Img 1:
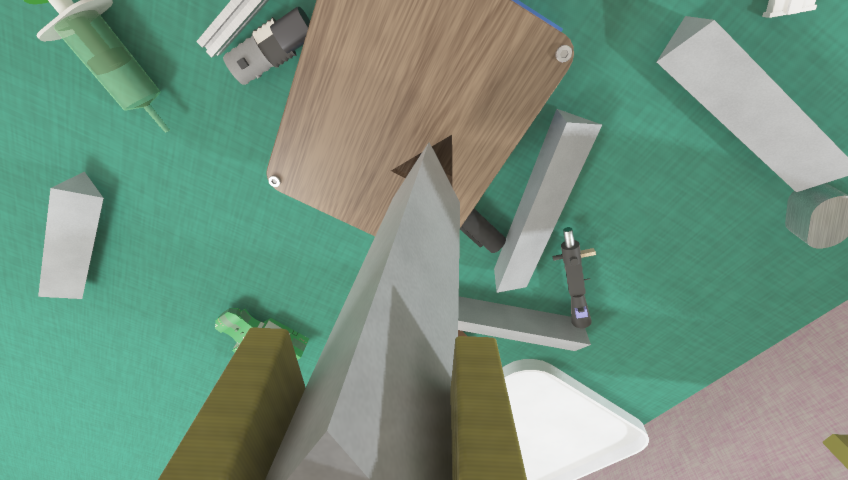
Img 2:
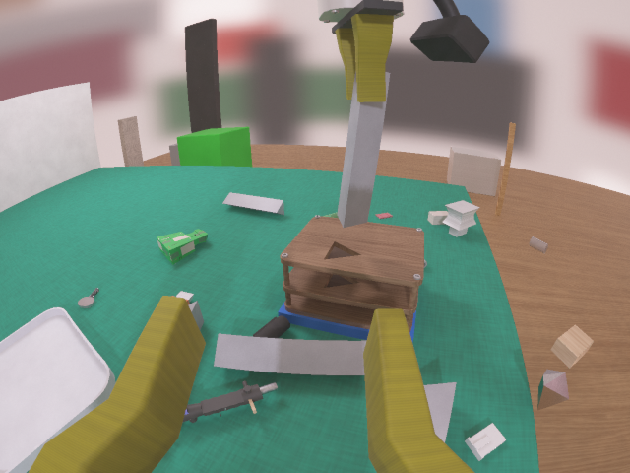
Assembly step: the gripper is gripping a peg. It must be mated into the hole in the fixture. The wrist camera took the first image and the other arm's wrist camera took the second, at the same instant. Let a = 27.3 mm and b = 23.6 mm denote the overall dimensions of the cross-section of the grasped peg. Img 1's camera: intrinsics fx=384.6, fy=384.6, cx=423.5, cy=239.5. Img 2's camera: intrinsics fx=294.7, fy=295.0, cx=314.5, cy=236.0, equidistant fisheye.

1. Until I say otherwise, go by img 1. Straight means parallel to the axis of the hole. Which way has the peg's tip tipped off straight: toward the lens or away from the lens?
Away from the lens, by 7°.
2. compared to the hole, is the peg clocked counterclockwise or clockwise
counterclockwise
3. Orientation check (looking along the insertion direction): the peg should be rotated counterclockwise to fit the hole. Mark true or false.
False
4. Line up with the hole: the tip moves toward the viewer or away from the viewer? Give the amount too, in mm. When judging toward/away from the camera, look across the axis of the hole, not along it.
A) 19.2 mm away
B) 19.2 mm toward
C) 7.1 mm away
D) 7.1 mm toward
C
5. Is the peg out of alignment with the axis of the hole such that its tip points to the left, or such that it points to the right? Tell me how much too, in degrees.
Right, 1°
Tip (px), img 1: [427, 181]
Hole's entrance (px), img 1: [431, 170]
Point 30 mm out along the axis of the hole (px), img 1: [426, 200]
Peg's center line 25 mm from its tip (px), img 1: [421, 205]
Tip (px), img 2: [349, 221]
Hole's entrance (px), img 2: [340, 251]
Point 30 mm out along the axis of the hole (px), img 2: [340, 219]
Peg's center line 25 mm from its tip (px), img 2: [353, 192]
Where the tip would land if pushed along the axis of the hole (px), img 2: [348, 251]
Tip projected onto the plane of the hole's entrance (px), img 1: [432, 155]
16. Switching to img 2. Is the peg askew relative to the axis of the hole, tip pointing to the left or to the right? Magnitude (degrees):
Left, 6°
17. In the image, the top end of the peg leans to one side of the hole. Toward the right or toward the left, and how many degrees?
Toward the right, 6°
